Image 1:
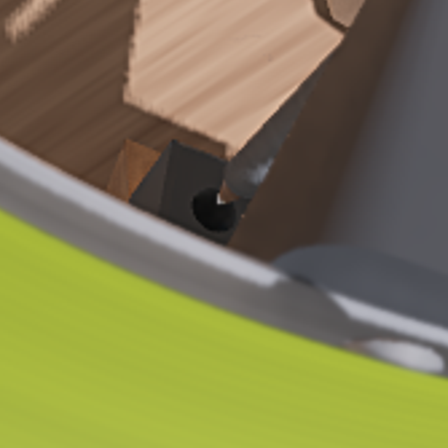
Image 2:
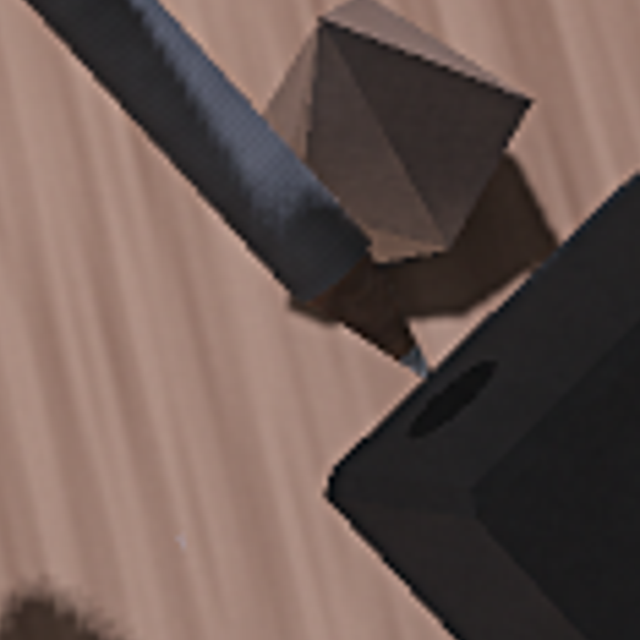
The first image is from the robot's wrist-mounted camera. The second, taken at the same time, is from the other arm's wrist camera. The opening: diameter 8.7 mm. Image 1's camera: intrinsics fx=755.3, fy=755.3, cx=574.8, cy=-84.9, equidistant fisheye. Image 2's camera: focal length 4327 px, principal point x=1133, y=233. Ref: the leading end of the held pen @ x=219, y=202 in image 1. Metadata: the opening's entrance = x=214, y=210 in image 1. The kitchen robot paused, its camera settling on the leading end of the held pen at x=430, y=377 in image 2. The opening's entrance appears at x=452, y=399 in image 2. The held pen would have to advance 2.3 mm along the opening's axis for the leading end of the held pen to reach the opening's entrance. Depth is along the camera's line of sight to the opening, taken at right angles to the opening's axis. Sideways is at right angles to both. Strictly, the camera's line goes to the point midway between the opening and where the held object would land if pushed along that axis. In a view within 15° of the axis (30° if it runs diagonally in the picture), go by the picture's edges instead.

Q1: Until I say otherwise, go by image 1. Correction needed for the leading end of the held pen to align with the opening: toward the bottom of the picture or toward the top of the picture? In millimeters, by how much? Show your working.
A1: Leading end at x=219, y=202, opening at x=214, y=210
Gap along the axis ≈ 2.3 mm
Pushed straight in, it lands at x=214, y=207
Its miss has a component of 1.7 px toward the top of the picture
Scale that way ≈ 5.66 px/mm
Offset = 1.7 / 5.66 = 0.3 mm
Answer: 0.3 mm down

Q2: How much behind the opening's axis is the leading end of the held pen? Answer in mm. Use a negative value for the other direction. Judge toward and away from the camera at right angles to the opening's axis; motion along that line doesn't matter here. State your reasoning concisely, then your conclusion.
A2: Image 1: leading end at x=219, y=202, opening at x=214, y=210
Image 2: leading end at x=430, y=377, opening at x=452, y=399
Let g be the gap along the axis, d the offset away from image 1's camera, and s the offset downward in image 1
s ≈ -0.3 mm
In image 1 it looks 1.6 mm out along the axis: 0.53 g + 0.85 d = 1.6
In image 2 it looks 2.3 mm out along the axis: 0.97 g + 0.24 d - 0.08 s = 2.3
Solving: g = 2.2 mm, d = 0.5 mm
Answer: 0.5
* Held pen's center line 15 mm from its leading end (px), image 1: x=252, y=168
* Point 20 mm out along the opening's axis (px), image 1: x=259, y=165
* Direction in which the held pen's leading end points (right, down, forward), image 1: [-0.68, 0.62, 0.39]
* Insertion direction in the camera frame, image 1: [-0.68, 0.62, 0.39]
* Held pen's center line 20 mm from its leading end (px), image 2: x=255, y=182
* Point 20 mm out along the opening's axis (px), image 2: x=277, y=204
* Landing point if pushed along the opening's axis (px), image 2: x=449, y=399
